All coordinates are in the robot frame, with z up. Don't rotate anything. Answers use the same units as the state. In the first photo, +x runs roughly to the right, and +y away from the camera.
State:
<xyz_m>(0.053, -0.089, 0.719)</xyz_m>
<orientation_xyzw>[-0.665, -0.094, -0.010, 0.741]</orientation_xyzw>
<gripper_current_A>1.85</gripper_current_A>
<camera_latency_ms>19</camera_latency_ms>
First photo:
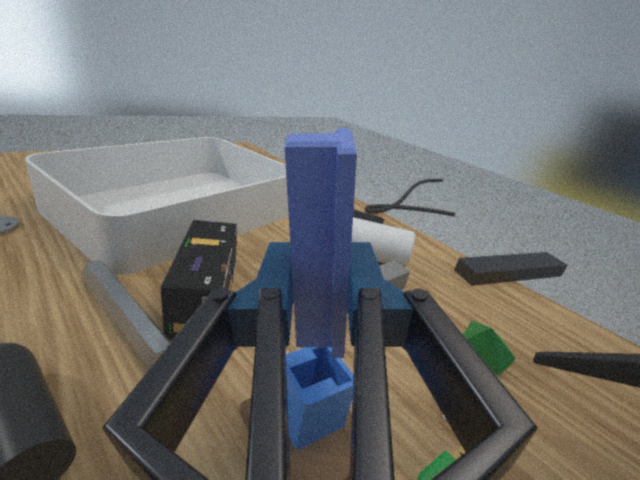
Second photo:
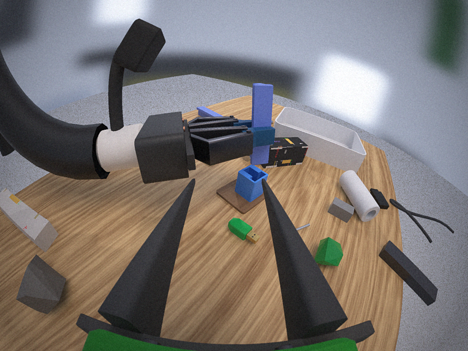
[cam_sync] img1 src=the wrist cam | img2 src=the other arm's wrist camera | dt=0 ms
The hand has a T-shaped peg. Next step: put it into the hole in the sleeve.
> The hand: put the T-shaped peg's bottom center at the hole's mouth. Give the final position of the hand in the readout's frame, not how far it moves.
(0.055, -0.090, 0.703)
